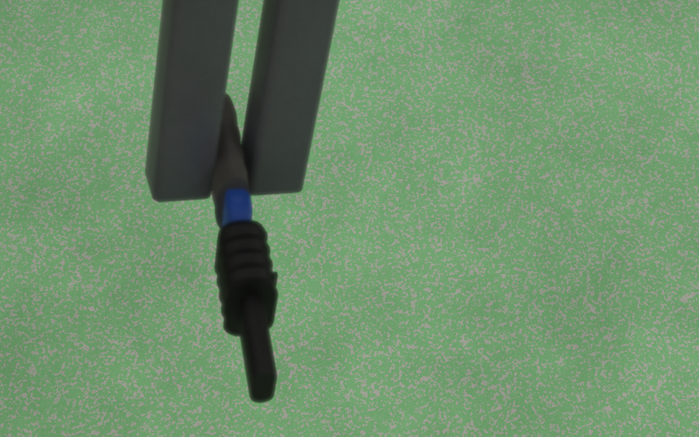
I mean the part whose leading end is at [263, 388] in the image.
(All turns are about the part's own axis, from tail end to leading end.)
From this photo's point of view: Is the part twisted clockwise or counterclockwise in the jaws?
Counterclockwise

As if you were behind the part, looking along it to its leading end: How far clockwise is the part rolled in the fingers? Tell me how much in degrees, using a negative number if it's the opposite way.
4

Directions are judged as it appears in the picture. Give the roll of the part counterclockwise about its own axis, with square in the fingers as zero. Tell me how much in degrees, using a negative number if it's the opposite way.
4
